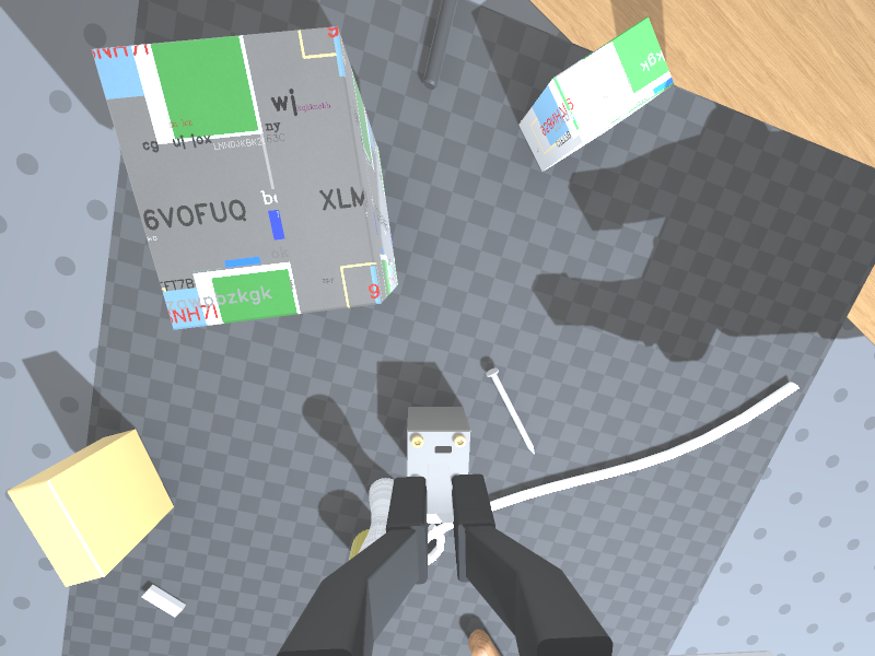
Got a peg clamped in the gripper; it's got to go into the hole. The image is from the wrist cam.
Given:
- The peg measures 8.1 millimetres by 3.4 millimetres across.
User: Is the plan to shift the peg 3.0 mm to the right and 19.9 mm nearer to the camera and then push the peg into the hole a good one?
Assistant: Not yet. That move goes the wrong way. Swing the peg's back end 3° to the right, pivoting on its leading end. Turn it 4° clockwise, as seen from its back end. Move the peg 3.0 mm to the right and 19.9 mm further from the camera. Then slide it straight in.
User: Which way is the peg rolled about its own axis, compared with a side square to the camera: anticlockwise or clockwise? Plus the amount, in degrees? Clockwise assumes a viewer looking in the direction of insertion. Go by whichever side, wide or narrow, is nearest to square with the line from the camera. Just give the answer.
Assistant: 0°
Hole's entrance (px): (443, 449)
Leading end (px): (438, 466)
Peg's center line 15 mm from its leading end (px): (439, 495)
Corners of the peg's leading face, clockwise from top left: (427, 463), (449, 462), (449, 470), (427, 471)
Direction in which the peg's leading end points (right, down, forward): [-0.02, -0.20, 0.98]
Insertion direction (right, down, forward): [-0.06, -0.19, 0.98]
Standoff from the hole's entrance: 42.3 mm
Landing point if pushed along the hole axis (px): (432, 415)
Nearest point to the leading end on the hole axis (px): (452, 510)
